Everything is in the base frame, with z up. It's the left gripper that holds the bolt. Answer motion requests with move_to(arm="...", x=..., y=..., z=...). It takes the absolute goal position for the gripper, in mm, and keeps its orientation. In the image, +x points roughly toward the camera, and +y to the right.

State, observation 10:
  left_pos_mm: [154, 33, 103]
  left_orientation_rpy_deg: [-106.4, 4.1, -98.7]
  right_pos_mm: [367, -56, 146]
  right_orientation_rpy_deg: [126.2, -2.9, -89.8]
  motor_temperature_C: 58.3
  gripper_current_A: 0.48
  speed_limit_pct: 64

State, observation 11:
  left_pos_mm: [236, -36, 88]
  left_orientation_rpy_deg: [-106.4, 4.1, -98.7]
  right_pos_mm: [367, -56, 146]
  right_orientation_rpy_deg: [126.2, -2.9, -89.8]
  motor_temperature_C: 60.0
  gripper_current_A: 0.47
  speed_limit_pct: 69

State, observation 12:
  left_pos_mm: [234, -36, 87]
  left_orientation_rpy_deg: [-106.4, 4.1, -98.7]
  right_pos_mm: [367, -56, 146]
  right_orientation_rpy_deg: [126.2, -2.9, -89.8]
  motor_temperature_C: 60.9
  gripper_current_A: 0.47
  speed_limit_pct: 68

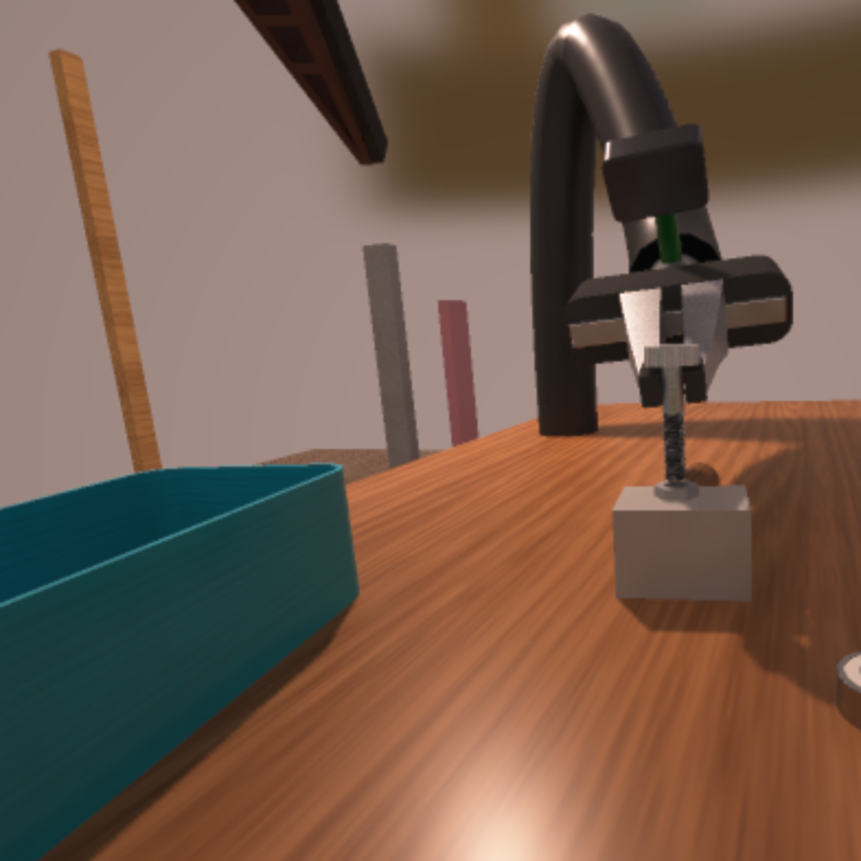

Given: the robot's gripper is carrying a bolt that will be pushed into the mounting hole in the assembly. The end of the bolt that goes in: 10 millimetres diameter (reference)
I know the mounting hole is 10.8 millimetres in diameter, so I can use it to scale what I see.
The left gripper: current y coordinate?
-36 mm
